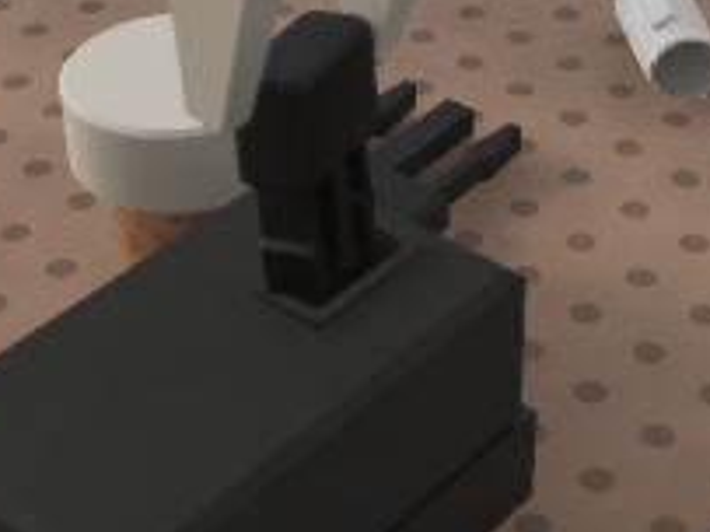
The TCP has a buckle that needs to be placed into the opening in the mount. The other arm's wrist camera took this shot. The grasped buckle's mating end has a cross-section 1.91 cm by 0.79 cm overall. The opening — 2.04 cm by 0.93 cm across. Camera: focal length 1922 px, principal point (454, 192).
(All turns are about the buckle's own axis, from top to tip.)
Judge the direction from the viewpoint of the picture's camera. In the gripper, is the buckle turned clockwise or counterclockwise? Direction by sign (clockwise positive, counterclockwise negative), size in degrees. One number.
-14
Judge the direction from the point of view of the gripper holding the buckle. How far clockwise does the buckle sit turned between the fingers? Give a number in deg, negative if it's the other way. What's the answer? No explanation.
-14
